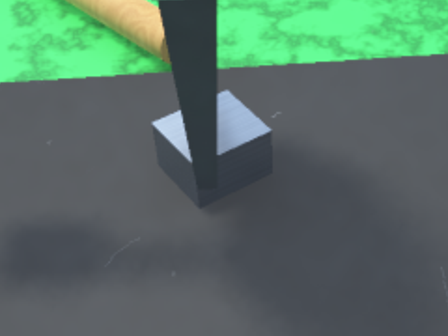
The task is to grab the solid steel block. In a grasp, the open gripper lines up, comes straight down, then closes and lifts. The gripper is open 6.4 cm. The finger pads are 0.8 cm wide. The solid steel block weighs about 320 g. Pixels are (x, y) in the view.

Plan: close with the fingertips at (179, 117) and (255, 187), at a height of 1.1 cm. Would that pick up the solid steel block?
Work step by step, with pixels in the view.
Way in: clear.
The fingers overlap it by 1.5 cm from their tips.
Width at the pads: 3.6 cm
Once gripped, the pads press on it head-on.
Weight: about 320 g
Center of mass: (213, 148), 0.1 cm horizontally from the middle of where it's gripped
The pads can hold that.
Answer: Yes
